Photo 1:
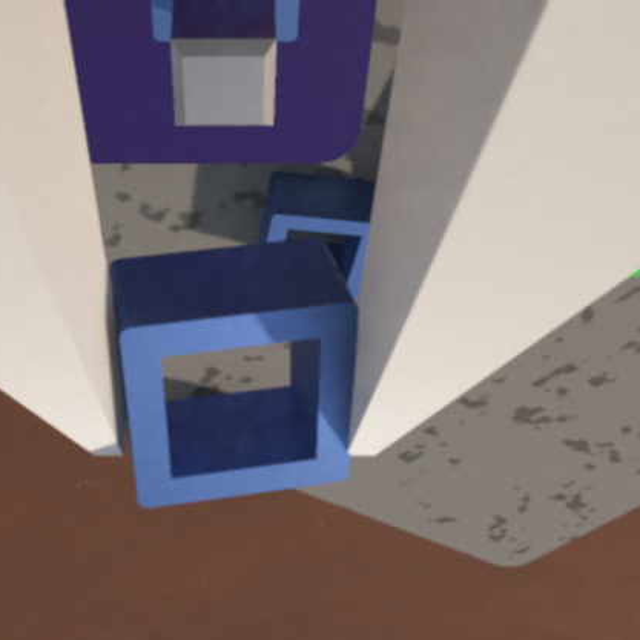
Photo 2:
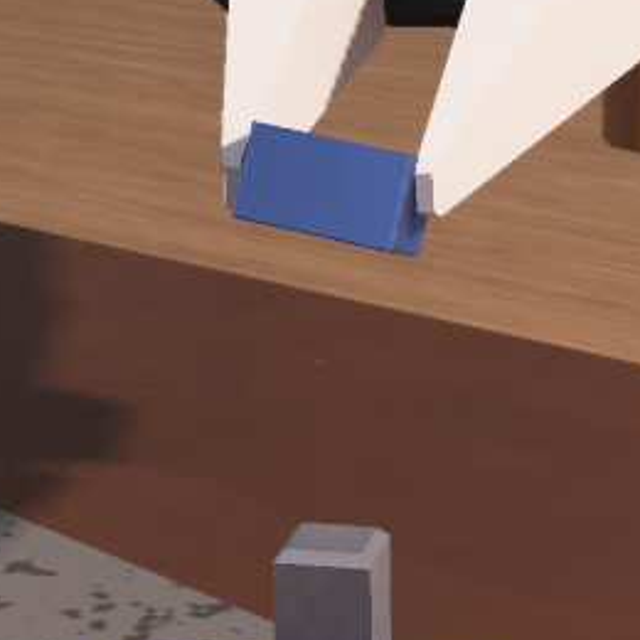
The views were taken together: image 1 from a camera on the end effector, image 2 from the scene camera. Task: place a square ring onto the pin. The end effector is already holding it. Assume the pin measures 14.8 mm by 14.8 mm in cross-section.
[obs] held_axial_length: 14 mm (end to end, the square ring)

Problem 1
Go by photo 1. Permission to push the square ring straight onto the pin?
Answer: No. Tilt the square ring's tail end 10° left and 16° farther from the camera, pivoting on its leading end. Then slide it straight on.
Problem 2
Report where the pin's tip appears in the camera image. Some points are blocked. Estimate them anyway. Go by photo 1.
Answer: (223, 91)
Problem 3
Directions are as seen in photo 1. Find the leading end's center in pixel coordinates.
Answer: (221, 337)
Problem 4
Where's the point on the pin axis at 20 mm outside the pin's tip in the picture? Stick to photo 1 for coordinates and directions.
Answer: (222, 185)
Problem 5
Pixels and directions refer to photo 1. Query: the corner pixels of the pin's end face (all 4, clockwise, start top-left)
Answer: (182, 56), (264, 56), (262, 123), (185, 123)
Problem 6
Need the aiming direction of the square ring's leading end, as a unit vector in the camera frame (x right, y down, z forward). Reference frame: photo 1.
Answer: [-0.17, -0.61, 0.77]
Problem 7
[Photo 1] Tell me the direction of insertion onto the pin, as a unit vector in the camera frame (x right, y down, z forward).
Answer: [0.00, -0.81, 0.59]
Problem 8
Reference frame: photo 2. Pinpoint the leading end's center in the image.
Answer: (327, 237)
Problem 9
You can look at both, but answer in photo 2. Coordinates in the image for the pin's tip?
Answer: (331, 538)
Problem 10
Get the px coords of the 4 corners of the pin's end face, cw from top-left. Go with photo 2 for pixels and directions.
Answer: (302, 522), (376, 527), (361, 554), (285, 548)
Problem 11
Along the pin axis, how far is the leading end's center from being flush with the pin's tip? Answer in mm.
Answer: 46.4 mm
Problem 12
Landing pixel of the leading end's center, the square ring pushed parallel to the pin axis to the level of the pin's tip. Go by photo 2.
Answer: (331, 538)
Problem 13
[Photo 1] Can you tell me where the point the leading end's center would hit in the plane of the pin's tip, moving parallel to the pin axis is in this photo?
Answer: (223, 91)
